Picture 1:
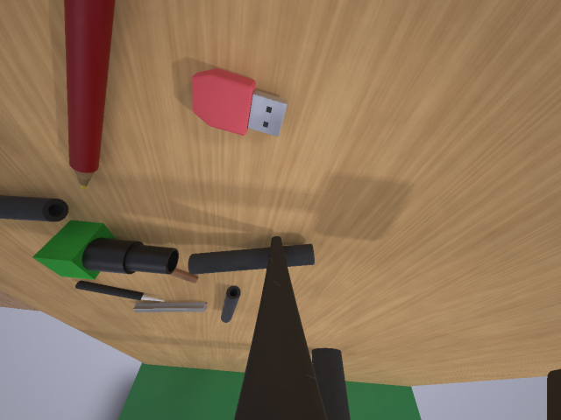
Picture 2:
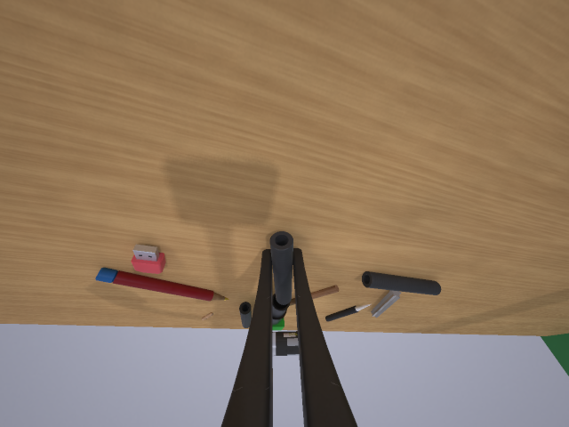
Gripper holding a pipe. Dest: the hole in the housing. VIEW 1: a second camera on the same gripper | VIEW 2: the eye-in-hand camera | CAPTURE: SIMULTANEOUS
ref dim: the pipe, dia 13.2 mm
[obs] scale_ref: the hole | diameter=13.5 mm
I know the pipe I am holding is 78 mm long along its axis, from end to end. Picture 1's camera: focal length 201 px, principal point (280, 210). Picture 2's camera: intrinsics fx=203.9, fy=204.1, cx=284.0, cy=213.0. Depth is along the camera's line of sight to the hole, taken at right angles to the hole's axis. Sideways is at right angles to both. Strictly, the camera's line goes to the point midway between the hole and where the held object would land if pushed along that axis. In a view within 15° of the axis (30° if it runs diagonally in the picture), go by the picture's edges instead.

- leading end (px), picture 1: (193, 263)
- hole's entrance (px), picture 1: (173, 261)
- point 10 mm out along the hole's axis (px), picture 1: (188, 262)
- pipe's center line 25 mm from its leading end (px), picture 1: (231, 260)
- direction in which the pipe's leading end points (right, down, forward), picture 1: [-1.00, 0.09, 0.04]
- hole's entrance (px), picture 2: (281, 300)
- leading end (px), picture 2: (283, 296)
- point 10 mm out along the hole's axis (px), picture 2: (283, 297)
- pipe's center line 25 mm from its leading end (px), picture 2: (283, 283)
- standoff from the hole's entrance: 13.1 mm
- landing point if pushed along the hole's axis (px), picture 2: (280, 301)
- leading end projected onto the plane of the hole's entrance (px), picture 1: (172, 261)

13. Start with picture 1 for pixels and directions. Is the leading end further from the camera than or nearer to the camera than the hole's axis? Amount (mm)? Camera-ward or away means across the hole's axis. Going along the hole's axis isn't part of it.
0.4 mm nearer

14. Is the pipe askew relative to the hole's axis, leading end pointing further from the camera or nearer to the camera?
further

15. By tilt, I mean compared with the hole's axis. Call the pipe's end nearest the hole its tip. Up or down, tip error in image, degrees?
Down 10°

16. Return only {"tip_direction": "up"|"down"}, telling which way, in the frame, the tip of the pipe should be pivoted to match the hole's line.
{"tip_direction": "up"}
